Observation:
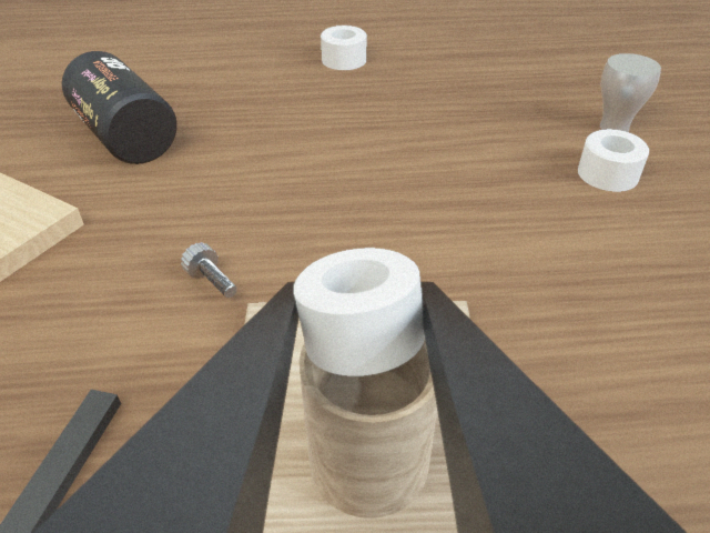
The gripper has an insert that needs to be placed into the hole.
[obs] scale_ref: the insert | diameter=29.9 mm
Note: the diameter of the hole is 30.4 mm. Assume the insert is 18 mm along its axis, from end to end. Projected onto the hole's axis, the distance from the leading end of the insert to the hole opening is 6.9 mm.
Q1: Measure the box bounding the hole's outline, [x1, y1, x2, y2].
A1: [311, 315, 430, 410]
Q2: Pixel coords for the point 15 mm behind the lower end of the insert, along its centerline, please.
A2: [357, 285]
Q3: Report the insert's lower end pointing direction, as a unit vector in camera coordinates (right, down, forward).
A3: [0.13, 0.88, 0.46]
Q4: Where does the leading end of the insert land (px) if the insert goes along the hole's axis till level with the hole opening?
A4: [364, 355]
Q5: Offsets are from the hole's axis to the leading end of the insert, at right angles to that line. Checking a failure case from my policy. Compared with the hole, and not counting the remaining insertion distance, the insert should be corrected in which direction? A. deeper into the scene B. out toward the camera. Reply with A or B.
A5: B
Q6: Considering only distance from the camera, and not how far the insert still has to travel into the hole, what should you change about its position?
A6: Move it closer to the camera
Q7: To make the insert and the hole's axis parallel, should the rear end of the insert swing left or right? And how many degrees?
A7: right, 8 deg
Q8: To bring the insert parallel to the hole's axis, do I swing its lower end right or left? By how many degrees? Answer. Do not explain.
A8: left, 8 deg
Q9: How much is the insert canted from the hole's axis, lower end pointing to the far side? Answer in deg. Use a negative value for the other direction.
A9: -15
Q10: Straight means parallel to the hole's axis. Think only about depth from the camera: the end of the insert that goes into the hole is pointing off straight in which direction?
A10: Toward the camera
